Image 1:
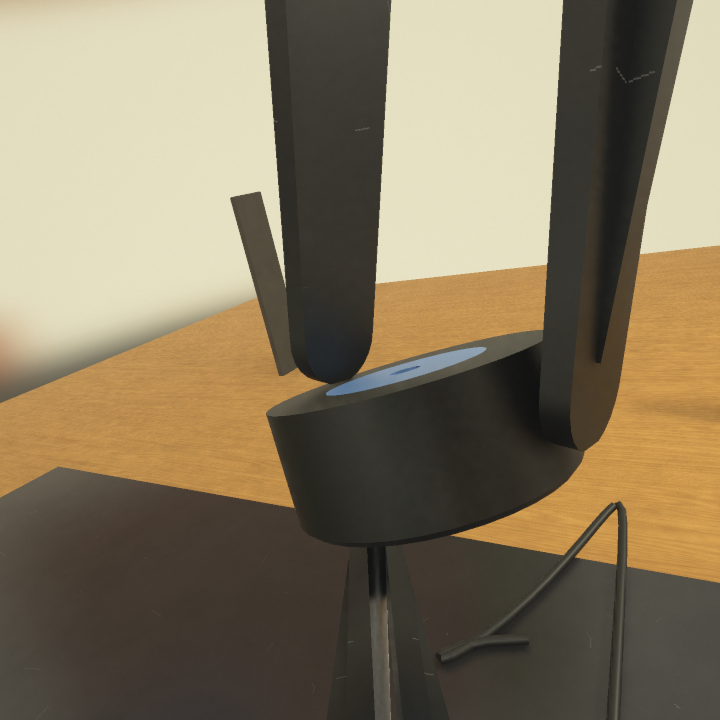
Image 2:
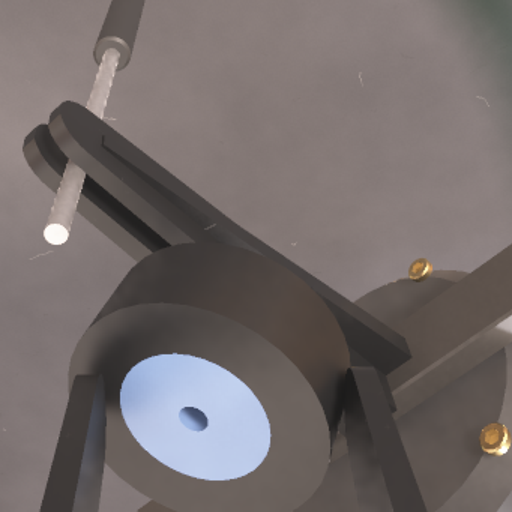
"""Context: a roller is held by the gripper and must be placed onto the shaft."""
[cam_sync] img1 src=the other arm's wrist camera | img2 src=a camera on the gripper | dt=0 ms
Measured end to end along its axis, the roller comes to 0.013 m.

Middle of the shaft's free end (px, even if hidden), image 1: (371, 441)
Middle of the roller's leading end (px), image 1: (437, 484)
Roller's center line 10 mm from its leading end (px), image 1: (413, 398)
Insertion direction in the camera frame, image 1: [0.04, 0.96, 0.26]
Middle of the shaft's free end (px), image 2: (56, 234)
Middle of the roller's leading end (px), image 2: (228, 345)
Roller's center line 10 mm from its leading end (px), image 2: (202, 399)
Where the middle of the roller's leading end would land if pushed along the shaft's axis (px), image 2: (227, 319)
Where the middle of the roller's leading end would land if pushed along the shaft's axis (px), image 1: (438, 526)
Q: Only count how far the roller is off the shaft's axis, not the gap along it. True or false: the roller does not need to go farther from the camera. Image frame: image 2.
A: True
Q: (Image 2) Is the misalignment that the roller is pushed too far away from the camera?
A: Yes
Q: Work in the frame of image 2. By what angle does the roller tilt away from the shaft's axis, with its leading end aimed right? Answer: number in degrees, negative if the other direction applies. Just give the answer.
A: 18
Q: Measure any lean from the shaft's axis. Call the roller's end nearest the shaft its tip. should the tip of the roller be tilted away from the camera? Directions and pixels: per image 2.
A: yes
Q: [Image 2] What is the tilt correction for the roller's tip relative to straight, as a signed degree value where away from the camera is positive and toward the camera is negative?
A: +4°
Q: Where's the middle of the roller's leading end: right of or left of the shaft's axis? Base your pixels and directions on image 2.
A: Right
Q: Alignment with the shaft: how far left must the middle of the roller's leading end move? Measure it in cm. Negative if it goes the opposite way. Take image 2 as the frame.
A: 2.34
